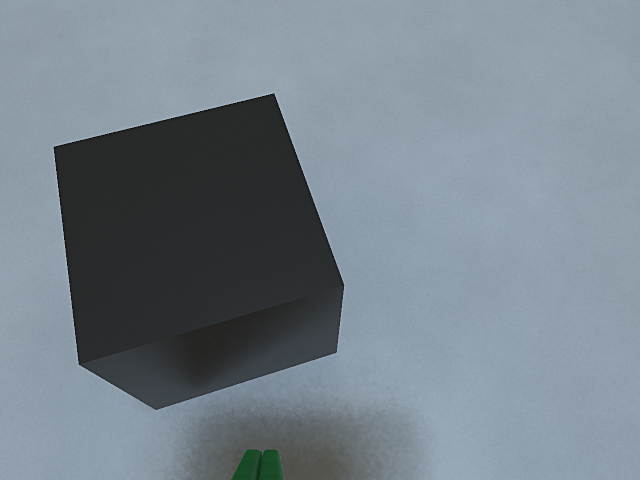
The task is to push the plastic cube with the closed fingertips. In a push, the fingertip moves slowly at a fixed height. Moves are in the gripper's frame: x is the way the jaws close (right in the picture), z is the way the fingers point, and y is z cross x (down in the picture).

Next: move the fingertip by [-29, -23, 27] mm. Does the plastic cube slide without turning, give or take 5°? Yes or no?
No

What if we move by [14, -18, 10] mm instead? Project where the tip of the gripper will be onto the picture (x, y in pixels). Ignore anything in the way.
[341, 353]

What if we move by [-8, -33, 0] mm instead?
[202, 306]
